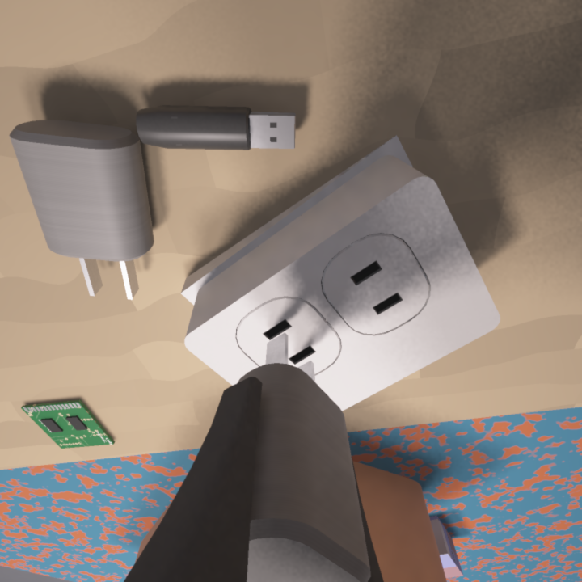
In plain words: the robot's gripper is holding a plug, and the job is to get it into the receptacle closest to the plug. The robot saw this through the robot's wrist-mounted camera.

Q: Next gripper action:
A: Tilt the plug's tail end 4 degrees right, pivoting on its tip. Then slide it straight in.

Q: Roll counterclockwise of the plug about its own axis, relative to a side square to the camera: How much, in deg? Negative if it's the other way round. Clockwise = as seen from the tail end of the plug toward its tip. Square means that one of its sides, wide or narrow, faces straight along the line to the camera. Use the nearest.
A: 36

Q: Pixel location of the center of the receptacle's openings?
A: (290, 343)

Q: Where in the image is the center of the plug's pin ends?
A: (290, 352)

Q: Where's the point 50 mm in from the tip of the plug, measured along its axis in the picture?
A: (293, 551)

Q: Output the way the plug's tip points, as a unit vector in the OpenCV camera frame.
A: [-0.02, -0.52, 0.86]

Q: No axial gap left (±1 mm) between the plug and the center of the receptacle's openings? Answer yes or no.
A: no

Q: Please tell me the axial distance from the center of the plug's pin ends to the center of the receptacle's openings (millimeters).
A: 4.1 mm

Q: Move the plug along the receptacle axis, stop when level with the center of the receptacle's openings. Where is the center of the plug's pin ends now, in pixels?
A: (289, 343)

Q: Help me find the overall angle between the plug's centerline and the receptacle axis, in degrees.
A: 4 degrees
